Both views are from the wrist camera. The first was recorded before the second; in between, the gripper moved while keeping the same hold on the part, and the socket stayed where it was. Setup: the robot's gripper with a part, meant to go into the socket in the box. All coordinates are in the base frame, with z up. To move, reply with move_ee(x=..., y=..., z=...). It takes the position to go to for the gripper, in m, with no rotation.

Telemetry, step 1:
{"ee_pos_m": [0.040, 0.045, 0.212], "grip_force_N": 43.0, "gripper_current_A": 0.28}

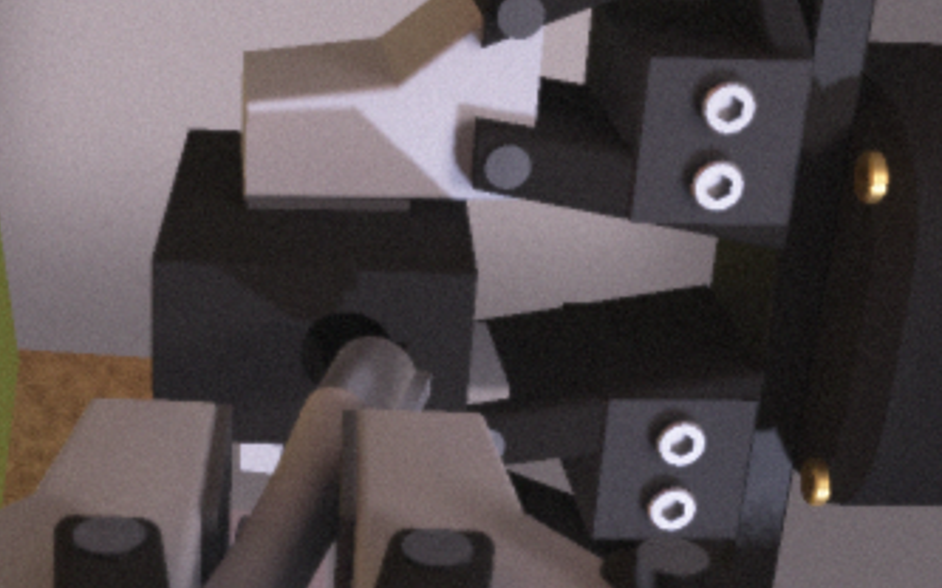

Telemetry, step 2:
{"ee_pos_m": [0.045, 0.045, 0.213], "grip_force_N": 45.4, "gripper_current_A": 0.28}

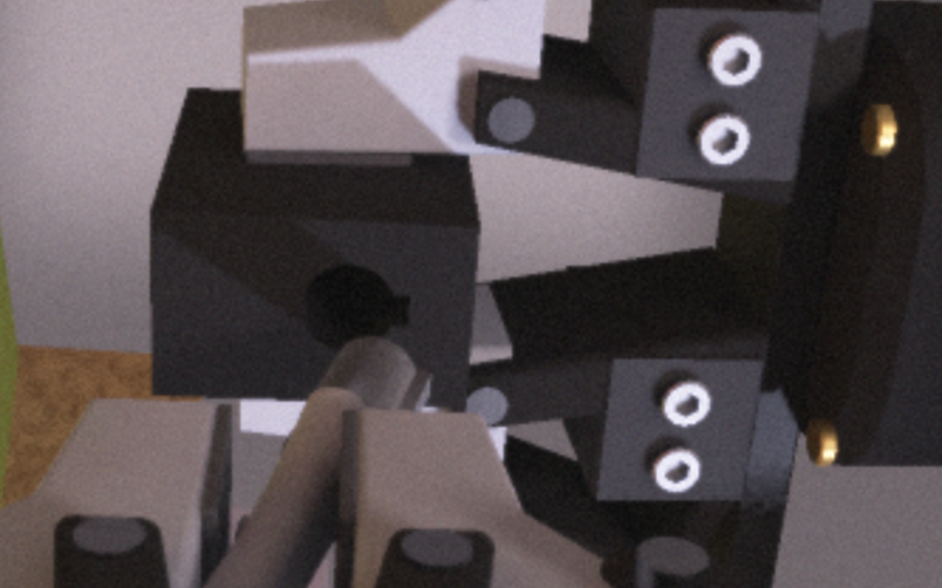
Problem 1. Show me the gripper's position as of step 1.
[0.040, 0.045, 0.212]
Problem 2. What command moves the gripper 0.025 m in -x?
move_ee(x=0.020, y=0.045, z=0.213)
